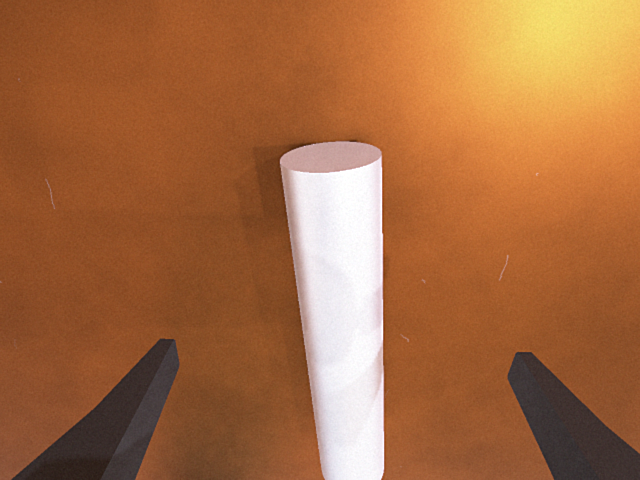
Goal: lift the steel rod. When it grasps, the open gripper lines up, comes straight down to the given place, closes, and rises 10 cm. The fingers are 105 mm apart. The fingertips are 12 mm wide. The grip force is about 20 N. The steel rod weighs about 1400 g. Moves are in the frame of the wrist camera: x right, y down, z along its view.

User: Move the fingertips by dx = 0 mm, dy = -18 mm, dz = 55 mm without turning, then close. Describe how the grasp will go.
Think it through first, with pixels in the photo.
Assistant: Open fingertips: (220, 276) and (452, 285)
Their height above the table: 5 mm
Way in: clear.
The fingers overlap it by 30 mm from their tips.
Width at the pads: 37 mm
Once gripped, the pads press on it about 5° from head-on.
Weight: about 1400 g
Center of mass: (343, 345), 27 mm horizontally from the middle of where it's gripped
That's more twist than the pads can resist.
Answer: It swings in the fingers, since they grip too far from its center of mass.

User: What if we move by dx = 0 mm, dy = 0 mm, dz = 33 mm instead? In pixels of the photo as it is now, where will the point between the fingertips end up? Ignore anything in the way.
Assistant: (339, 333)

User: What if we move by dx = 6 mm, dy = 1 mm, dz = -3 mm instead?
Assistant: (363, 363)

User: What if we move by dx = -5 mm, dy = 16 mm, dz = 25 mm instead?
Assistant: (327, 379)

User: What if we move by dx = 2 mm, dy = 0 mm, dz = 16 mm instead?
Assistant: (347, 344)

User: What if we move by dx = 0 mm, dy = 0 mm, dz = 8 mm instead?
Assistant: (343, 350)

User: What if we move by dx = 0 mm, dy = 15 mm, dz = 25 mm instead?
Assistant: (340, 378)

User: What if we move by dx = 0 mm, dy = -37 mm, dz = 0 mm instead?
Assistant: (344, 241)

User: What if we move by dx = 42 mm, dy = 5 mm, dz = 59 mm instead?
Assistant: (428, 330)
